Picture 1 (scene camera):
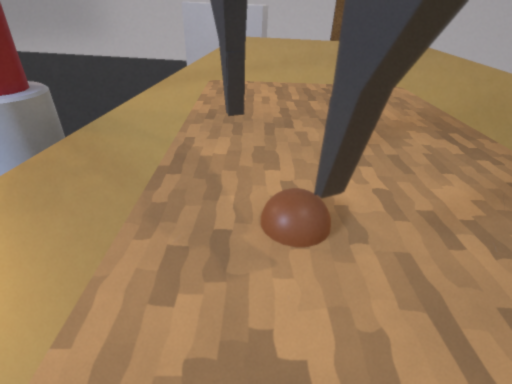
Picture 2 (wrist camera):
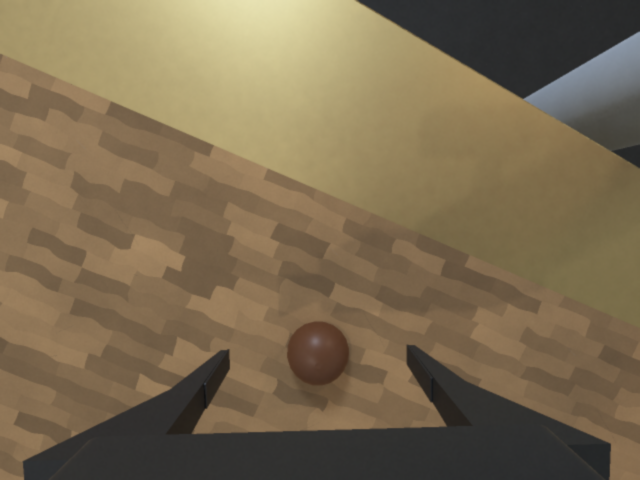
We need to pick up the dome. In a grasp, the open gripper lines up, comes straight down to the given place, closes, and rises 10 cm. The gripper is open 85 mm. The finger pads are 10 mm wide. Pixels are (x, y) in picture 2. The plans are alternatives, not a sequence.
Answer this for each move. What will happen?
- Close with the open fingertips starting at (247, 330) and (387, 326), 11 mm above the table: It slips out as the fingers close.
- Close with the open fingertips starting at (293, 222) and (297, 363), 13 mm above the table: A finger hits the dome on the way in.
